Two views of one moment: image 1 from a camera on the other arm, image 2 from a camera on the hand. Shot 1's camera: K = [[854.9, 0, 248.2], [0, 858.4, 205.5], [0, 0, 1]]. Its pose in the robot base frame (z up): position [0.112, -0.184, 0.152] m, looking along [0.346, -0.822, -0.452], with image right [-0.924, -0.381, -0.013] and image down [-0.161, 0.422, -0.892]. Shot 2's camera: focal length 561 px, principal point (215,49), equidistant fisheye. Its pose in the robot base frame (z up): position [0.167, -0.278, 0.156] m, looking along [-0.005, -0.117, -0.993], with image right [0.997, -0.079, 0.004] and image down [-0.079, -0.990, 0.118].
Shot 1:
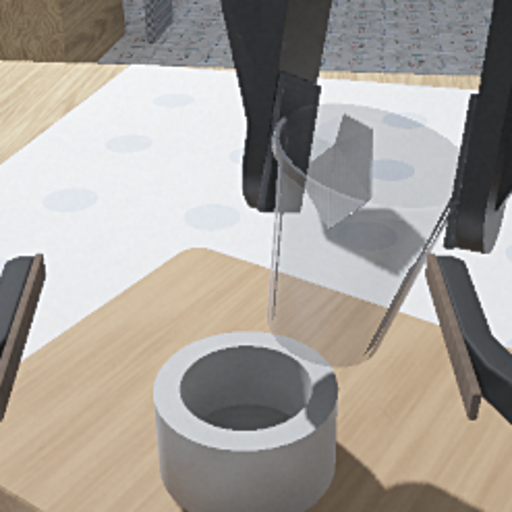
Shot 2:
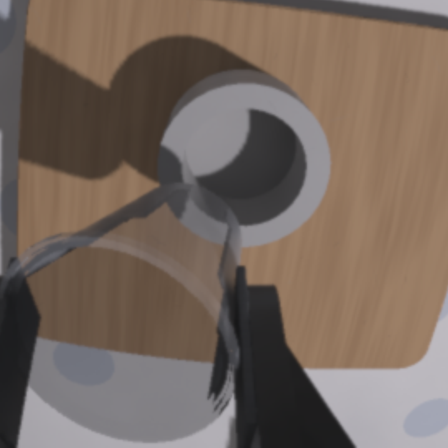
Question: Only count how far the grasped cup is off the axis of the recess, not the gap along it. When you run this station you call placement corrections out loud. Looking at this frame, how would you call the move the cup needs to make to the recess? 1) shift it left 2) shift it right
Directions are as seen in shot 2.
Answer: 2
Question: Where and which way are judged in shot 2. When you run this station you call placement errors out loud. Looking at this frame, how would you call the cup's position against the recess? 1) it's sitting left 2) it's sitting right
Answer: 1
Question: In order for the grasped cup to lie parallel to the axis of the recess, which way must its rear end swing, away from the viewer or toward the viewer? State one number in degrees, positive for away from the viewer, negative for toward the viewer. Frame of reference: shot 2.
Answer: 1
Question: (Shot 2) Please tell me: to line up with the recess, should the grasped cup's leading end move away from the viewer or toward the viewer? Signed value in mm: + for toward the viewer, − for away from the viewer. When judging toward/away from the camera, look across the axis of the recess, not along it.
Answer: 11
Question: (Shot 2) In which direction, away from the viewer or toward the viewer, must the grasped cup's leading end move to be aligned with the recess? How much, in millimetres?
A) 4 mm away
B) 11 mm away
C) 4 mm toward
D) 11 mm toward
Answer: D
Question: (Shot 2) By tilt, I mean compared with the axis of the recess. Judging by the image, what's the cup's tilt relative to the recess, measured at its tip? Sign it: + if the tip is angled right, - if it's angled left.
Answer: 12°
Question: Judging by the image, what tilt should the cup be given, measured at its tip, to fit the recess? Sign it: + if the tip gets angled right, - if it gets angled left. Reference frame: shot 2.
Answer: -12°
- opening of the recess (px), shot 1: (245,385)
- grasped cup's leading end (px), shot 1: (323,325)
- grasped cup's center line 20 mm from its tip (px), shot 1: (345,251)
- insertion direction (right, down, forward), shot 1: [0.01, 0.89, 0.45]
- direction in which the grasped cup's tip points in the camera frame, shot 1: [-0.17, 0.82, 0.54]
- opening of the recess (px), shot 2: (244,169)
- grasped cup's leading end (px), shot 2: (184,236)
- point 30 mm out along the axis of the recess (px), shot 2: (253,222)
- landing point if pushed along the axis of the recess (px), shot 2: (187,213)
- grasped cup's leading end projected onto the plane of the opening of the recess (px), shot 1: (322,373)
